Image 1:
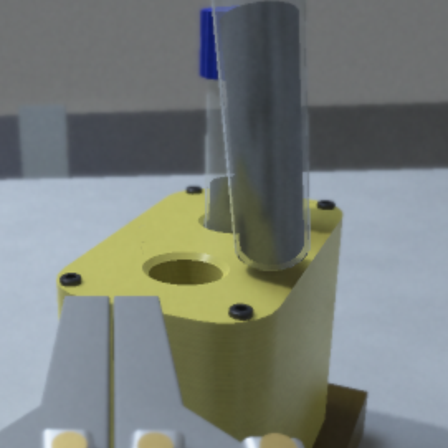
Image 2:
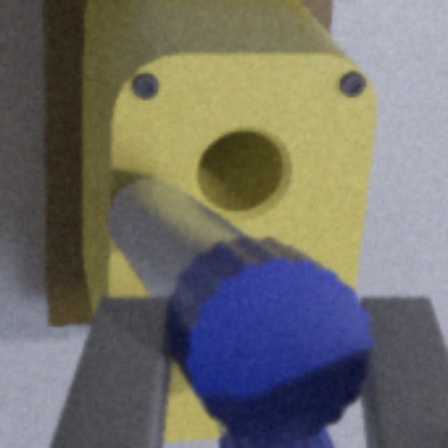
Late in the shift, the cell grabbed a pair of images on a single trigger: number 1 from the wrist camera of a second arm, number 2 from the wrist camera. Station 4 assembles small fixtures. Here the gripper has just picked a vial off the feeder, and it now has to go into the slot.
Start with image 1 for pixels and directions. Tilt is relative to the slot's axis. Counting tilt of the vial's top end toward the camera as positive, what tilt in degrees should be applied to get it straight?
-16.9°

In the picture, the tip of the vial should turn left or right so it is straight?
left

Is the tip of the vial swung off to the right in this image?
Yes.

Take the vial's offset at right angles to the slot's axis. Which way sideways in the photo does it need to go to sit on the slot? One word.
left

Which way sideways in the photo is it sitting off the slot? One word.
right
